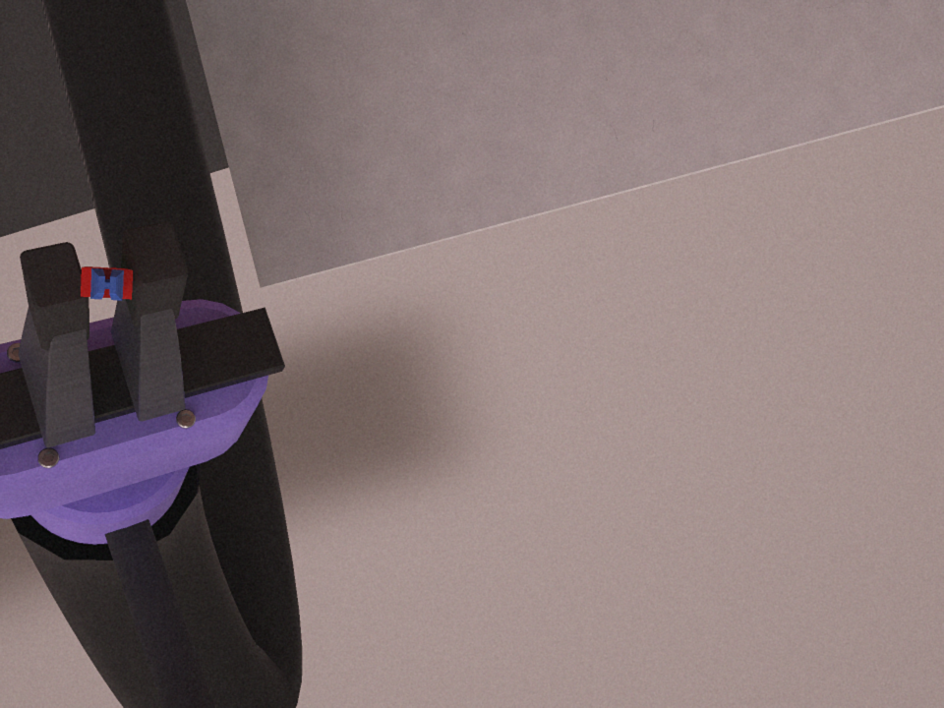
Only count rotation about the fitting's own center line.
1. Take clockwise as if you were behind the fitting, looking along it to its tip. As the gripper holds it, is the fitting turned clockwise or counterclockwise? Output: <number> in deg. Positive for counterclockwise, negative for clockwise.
17
